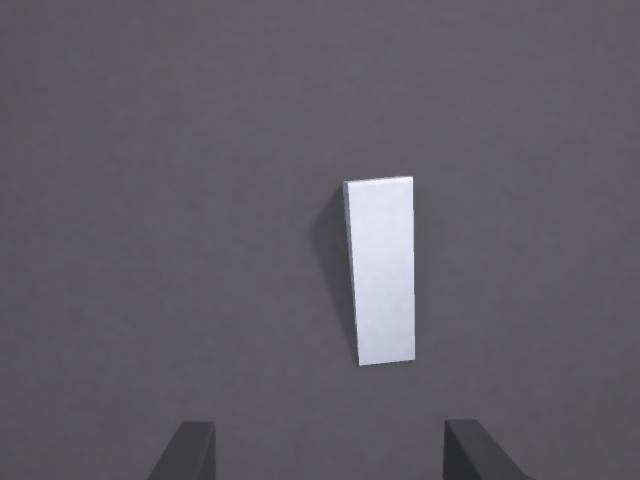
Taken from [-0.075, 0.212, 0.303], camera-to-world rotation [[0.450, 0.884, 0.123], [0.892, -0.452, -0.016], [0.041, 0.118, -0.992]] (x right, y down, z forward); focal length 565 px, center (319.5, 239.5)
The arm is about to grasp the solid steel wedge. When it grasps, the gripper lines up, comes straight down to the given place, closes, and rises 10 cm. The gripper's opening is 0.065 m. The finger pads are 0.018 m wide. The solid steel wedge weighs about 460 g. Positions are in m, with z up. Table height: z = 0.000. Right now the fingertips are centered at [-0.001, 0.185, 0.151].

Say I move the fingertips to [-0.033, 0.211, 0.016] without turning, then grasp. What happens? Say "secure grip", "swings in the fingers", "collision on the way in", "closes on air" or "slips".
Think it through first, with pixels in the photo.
Open fingertips: [267, 247] and [394, 248]
Their height above the table: 0.016 m
Way in: a finger hits the solid steel wedge at [399, 232].
Answer: collision on the way in
